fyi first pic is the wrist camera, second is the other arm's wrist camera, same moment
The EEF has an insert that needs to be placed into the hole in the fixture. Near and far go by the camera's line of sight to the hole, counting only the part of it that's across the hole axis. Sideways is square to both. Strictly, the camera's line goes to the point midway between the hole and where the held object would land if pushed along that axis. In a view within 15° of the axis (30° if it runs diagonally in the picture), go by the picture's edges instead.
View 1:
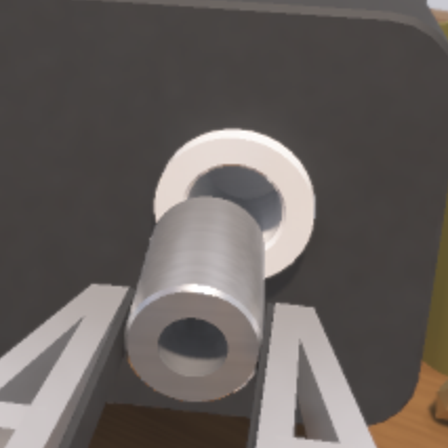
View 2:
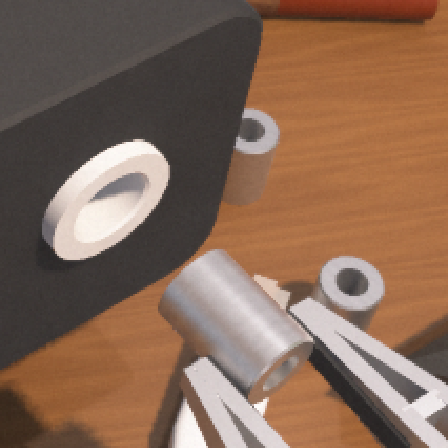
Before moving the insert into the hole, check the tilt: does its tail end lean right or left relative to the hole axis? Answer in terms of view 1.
Right

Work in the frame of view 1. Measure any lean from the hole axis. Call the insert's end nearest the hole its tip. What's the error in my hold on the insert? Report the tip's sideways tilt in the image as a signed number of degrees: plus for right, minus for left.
-3°

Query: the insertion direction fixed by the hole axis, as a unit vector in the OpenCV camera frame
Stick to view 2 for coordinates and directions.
[-0.54, -0.67, 0.52]

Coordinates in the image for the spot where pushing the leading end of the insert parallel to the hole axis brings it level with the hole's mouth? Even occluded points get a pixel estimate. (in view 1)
(227, 175)

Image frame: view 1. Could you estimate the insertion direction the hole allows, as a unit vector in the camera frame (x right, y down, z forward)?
[0.11, -0.34, 0.93]

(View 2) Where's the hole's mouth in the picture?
(112, 208)

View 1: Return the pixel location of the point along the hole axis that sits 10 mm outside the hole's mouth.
(225, 245)

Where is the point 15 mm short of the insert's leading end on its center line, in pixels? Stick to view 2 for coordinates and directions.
(260, 353)

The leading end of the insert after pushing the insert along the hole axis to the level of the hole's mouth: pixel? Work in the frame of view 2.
(109, 189)

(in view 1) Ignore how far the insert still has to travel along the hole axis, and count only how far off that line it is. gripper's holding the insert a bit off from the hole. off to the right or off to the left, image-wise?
to the left

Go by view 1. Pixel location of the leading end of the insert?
(207, 248)

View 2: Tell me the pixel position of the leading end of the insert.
(192, 282)

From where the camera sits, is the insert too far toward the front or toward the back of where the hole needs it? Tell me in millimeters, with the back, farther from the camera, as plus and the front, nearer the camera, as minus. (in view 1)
-5 mm

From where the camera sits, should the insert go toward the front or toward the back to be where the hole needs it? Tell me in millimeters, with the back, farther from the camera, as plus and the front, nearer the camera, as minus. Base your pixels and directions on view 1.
+5 mm

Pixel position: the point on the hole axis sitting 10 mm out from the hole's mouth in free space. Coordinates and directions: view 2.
(149, 250)

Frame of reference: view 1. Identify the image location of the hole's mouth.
(233, 212)

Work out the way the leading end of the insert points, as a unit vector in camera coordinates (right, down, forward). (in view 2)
[-0.58, -0.65, 0.49]
